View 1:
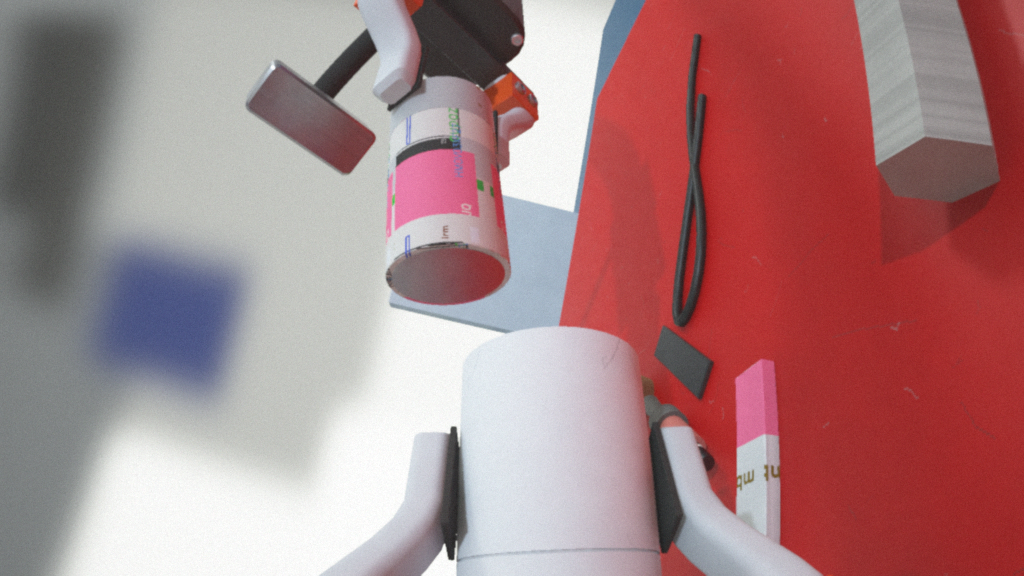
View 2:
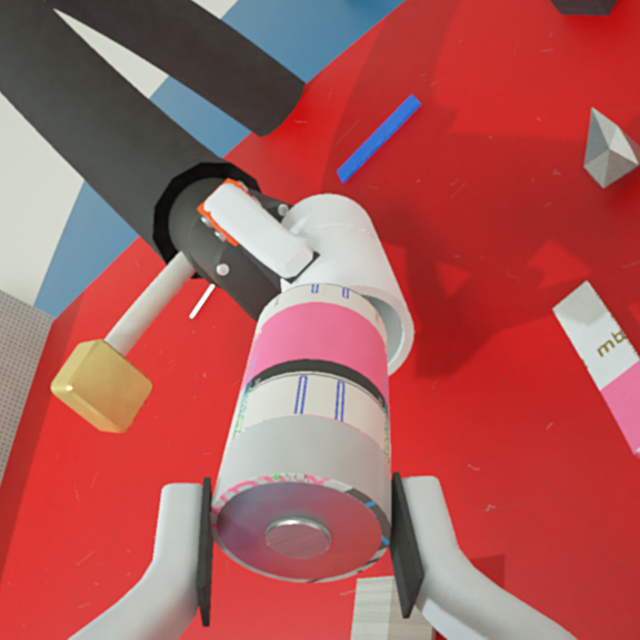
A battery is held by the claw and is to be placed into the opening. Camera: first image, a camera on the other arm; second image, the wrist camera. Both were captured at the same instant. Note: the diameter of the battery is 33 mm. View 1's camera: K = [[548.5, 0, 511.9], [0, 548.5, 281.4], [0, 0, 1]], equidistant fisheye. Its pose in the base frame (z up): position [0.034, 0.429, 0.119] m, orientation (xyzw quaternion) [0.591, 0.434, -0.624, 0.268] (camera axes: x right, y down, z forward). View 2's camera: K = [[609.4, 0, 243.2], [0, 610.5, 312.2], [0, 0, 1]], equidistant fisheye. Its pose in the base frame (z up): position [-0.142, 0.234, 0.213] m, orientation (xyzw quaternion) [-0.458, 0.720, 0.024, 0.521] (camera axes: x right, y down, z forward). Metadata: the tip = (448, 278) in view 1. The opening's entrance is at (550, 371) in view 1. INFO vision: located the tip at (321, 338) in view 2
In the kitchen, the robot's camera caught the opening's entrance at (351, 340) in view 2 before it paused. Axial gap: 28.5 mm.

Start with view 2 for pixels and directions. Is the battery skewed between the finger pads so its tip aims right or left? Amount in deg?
right, 9°
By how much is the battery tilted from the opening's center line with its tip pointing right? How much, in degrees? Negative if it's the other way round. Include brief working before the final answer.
Tip at (321, 338)
50 mm back along its center line: (304, 489)
If it were straight, that would be at (346, 490)
The difference has a component of 41.2 px left
At about 5.24 px/mm, that's 41.2 / 5.24 = 7.9 mm
Its tail end leans asin(7.9 / 50) = 9° that way, so its tip points right
Answer: 9
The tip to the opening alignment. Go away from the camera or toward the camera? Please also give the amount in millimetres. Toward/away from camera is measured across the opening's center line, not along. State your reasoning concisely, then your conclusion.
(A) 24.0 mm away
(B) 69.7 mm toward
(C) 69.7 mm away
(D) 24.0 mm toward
View 2: tip at (321, 338), opening at (351, 340)
View 1: tip at (448, 278), opening at (550, 371)
Let g be the gap along the axis, d the offset away from view 2's camera, and s the offset to the right in view 2
s ≈ -8.1 mm
In view 2 it looks -2.4 mm out along the axis: 0.6 g + 0.8 d + 0.03 s = -2.4
In view 1 it looks 25.3 mm out along the axis: 0.9 g + 0.15 d - 0.41 s = 25.3
Solving: g = 28.4 mm, d = -24.0 mm
Answer: A
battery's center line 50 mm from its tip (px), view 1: (442, 138)
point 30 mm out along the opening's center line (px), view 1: (545, 266)
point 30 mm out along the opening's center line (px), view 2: (366, 404)
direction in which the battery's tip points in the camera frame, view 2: [0.16, -0.54, 0.82]
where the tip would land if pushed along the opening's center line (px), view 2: (311, 281)
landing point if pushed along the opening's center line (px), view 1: (441, 377)
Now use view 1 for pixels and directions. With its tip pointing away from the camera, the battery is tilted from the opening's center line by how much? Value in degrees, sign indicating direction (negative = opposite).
7
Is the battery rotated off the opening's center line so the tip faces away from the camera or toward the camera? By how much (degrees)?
away, 7°
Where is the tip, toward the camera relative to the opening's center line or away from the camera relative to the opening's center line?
away
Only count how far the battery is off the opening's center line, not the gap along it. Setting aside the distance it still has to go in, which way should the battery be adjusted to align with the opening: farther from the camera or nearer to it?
Nearer
